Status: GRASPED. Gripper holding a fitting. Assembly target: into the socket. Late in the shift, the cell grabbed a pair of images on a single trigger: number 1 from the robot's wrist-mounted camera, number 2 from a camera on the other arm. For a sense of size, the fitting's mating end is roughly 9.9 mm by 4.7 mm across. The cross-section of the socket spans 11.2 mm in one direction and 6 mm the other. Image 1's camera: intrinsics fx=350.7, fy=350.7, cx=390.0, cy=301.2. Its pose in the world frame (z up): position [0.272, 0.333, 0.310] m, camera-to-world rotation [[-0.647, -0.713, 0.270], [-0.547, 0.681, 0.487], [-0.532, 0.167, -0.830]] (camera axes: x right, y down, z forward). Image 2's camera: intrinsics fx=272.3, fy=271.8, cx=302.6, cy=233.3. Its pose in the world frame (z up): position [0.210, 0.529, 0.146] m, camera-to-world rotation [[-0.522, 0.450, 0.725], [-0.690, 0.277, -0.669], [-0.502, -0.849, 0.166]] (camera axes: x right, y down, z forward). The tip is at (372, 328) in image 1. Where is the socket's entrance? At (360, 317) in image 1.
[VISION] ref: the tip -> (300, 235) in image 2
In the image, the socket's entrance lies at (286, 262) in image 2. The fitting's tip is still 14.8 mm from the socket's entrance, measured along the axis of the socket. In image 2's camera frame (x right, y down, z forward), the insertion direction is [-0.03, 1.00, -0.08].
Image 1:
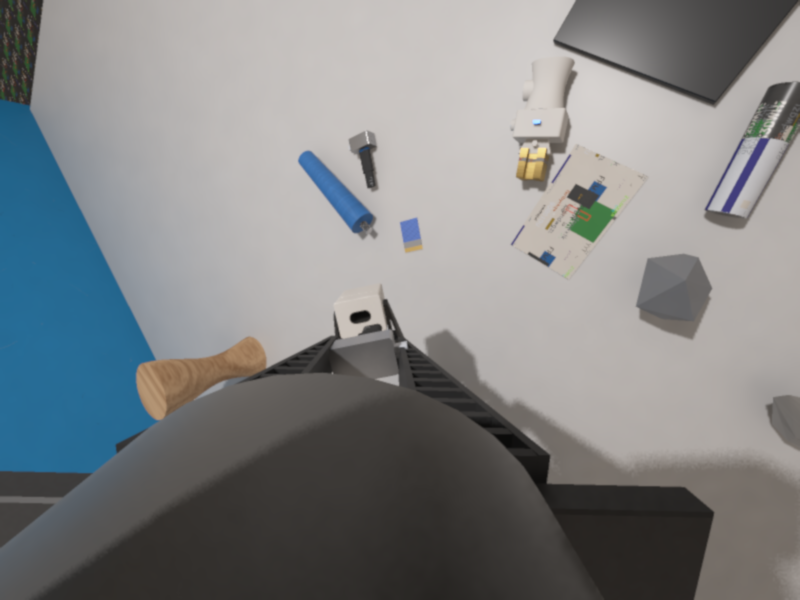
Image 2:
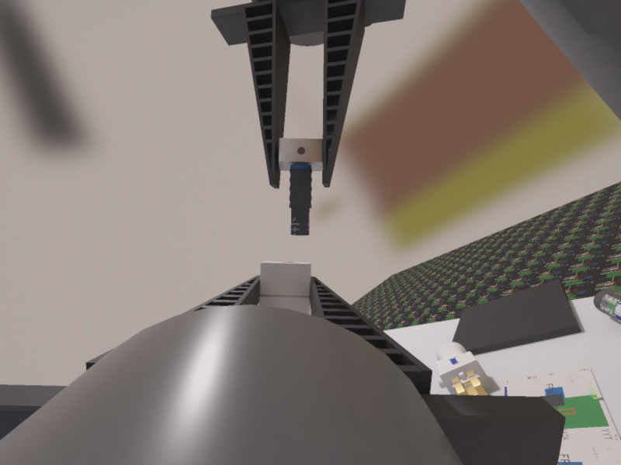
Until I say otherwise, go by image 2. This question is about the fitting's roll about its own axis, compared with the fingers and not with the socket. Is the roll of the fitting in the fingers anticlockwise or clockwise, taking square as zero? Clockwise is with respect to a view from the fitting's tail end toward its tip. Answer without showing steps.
Anticlockwise
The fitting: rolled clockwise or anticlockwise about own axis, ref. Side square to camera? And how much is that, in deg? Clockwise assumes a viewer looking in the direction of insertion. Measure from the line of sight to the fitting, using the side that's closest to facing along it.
0 deg
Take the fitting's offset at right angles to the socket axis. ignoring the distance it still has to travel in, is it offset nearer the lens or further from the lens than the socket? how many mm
nearer the lens, 4 mm
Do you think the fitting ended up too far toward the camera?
Yes
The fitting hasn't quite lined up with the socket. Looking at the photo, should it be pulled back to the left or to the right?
It should be pulled back to the left.
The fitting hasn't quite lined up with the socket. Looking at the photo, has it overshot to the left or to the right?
It has overshot to the right.
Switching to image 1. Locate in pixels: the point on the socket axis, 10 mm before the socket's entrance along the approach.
(358, 321)
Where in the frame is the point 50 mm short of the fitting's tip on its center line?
(363, 362)
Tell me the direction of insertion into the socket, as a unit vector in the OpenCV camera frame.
[0.00, -0.19, 0.98]
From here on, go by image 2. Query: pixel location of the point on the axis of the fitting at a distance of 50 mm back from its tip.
(301, 145)
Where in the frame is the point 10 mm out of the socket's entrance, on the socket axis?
(287, 244)
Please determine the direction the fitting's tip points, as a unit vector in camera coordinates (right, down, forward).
[-0.01, 0.99, -0.11]
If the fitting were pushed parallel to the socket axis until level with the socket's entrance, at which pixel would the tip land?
(299, 263)
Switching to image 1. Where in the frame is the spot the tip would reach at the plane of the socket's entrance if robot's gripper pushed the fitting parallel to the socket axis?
(373, 321)
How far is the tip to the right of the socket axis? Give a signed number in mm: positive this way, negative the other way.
7
